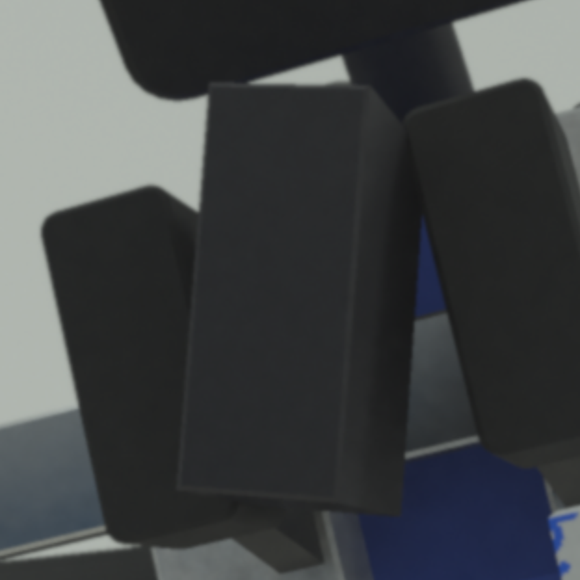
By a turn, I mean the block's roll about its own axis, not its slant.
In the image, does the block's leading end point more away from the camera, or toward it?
Toward

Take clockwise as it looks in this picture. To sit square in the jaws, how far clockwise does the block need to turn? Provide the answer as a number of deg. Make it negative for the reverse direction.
-18

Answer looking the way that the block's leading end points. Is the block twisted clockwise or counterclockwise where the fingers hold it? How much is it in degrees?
Counterclockwise, 18°

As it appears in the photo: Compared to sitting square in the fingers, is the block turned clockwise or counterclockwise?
Clockwise
